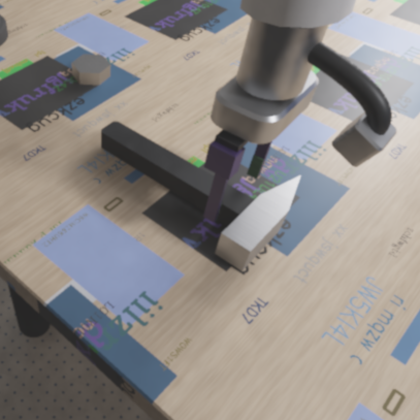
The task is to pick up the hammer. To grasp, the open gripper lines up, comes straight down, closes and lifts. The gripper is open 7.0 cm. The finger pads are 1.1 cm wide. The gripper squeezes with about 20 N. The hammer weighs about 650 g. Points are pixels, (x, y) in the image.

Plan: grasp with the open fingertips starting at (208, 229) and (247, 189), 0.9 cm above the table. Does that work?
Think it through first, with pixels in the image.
Way in: clear.
The fingers overlap it by 1.3 cm from their tips.
Width at the pads: 2.6 cm
Once gripped, the pads press on it head-on.
Weight: about 650 g
Center of mass: (250, 218), 2.4 cm horizontally from the middle of where it's gripped
The pads can hold that.
Answer: Yes.
